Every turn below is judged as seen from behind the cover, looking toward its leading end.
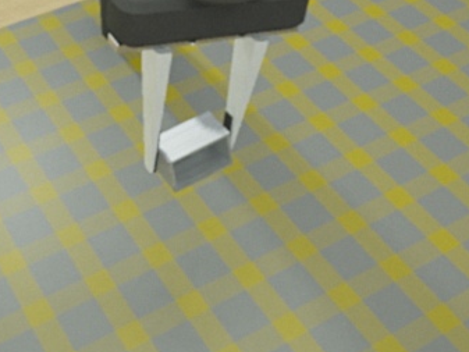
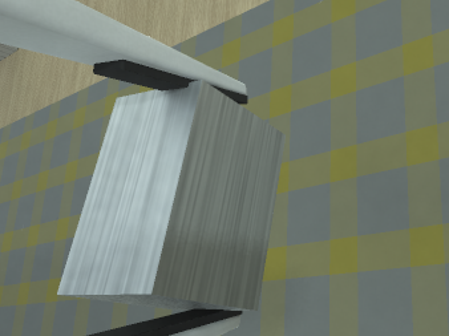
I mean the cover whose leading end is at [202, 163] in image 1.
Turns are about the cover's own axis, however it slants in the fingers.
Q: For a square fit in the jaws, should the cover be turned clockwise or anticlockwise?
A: Anticlockwise

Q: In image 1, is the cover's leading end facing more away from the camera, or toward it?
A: Toward

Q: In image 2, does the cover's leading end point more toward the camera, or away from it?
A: Away
